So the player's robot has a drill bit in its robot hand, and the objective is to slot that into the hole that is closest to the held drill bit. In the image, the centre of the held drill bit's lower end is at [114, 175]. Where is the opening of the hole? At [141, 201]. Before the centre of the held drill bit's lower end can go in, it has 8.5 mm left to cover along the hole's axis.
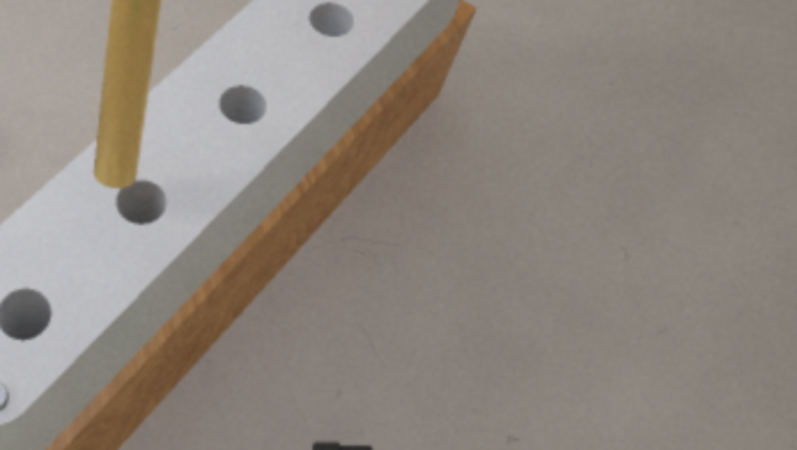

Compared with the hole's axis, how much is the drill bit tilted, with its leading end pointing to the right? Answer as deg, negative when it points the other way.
-6
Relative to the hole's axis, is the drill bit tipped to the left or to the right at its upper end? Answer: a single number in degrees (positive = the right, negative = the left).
6
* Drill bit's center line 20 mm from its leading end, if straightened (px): [113, 116]
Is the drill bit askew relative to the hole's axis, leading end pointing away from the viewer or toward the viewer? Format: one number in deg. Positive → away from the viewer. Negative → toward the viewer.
-15
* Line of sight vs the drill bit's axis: 46 degrees
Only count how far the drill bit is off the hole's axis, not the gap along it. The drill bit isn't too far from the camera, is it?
Yes, it is.
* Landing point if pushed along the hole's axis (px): [115, 198]
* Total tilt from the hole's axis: 16 degrees
